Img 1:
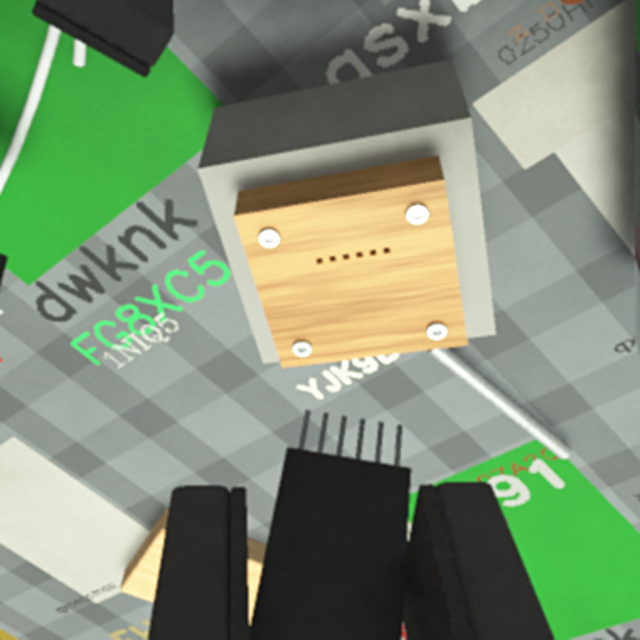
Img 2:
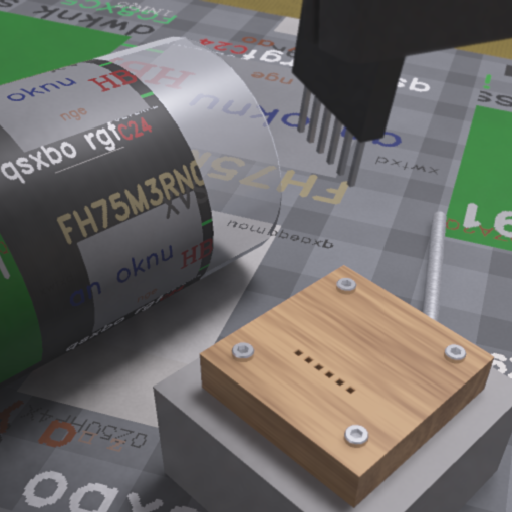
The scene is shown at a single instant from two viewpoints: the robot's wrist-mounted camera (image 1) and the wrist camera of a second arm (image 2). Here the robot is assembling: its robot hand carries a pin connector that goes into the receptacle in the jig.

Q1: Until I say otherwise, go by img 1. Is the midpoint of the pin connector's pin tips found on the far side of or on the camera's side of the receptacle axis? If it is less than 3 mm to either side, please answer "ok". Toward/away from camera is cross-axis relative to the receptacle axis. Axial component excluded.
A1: camera's side
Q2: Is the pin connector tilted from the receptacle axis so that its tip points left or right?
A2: right
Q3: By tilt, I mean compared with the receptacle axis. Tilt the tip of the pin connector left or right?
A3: Left
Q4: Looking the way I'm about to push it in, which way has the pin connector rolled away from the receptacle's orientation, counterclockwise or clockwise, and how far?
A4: Clockwise, 14.4°.
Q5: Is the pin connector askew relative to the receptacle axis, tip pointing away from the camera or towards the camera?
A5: towards
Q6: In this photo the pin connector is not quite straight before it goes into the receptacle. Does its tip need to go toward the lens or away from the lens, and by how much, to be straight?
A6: Away from the lens, 2.2°
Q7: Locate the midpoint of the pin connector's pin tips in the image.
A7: [353, 418]
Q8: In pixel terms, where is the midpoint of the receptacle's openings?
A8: [352, 255]
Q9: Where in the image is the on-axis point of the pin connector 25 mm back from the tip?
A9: [330, 589]
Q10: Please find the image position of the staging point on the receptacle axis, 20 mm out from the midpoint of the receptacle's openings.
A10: [355, 327]
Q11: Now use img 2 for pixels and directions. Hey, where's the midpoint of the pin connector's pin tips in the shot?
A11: [325, 157]
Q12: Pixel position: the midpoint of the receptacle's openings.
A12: [324, 370]
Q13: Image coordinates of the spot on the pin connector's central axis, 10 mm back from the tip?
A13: [339, 88]
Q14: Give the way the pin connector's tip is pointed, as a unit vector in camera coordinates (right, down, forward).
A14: [-0.20, 0.65, 0.73]
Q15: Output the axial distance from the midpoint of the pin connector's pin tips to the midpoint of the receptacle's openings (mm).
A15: 43.8 mm
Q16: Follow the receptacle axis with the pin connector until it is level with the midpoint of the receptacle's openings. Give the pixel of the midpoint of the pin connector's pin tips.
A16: [307, 383]
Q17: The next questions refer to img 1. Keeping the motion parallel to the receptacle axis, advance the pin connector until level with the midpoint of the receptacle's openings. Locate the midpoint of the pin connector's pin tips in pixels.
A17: [348, 237]
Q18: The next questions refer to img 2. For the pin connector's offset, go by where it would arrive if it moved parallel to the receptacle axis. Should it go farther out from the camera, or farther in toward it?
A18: Farther out from the camera, 3.4 mm.
